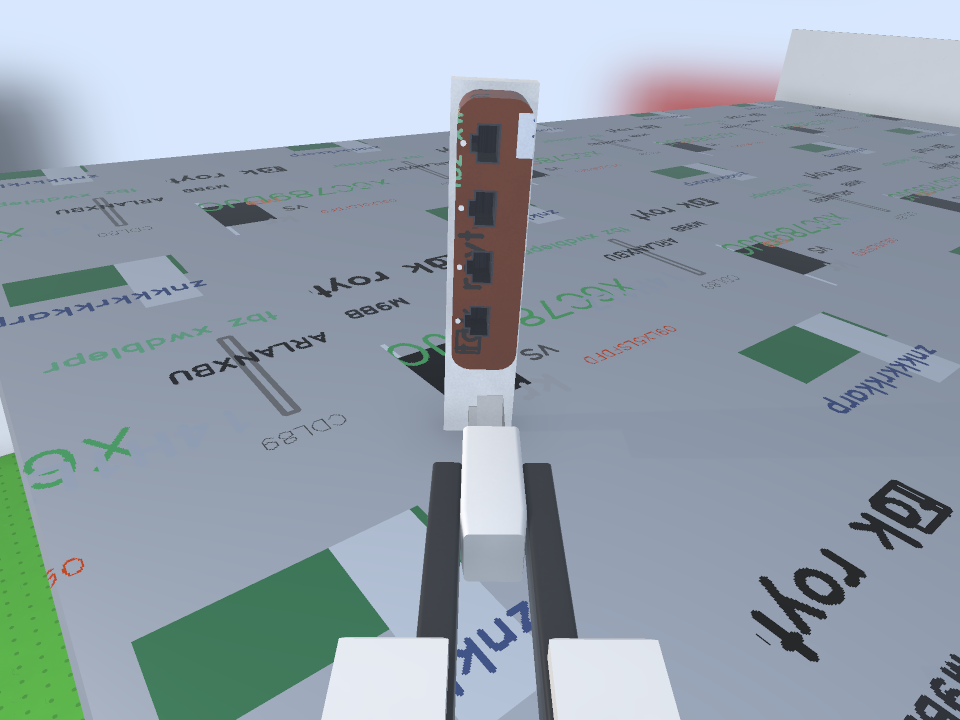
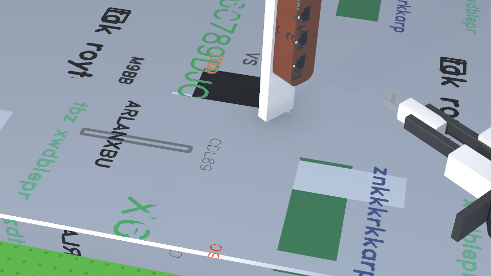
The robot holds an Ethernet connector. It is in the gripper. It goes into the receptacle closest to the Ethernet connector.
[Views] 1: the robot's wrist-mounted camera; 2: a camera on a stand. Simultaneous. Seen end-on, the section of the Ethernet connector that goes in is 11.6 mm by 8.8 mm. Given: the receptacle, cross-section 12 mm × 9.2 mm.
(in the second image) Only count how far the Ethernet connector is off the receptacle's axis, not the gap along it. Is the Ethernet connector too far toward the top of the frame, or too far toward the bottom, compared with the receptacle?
Too far toward the bottom

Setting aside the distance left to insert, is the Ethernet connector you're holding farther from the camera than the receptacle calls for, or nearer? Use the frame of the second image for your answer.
Farther

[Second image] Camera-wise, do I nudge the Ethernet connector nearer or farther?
nearer
